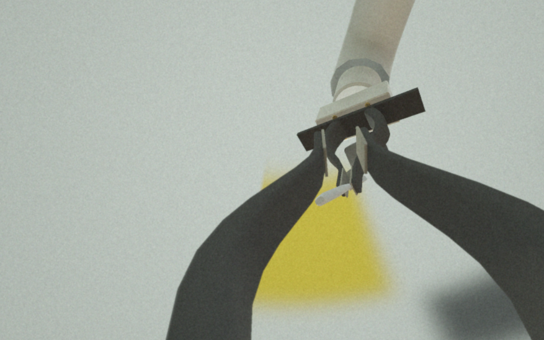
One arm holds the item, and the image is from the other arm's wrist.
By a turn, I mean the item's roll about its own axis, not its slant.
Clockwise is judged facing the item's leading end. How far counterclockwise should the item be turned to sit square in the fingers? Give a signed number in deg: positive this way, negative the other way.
-22
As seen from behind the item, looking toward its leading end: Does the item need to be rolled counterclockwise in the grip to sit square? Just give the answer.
Yes
